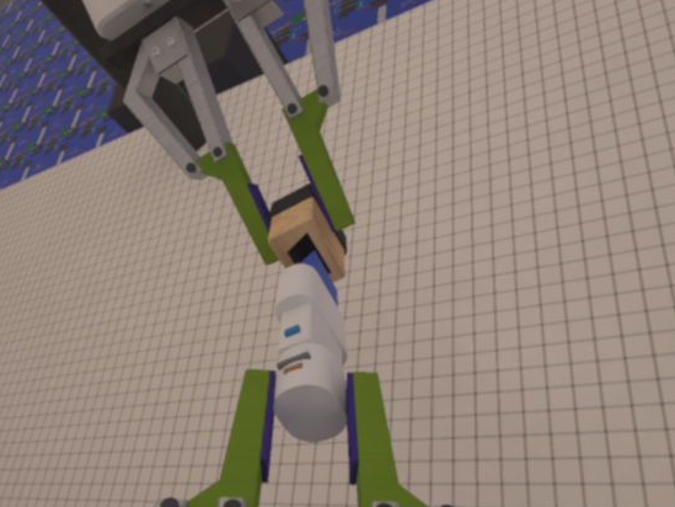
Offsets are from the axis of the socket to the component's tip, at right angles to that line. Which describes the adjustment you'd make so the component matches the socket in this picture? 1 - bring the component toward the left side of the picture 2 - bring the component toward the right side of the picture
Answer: 1

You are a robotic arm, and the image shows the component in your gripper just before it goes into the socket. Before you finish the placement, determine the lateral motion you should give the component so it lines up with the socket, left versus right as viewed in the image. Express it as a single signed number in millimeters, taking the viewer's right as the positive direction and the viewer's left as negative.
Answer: -3.0 mm

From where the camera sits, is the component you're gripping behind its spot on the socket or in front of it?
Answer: Behind
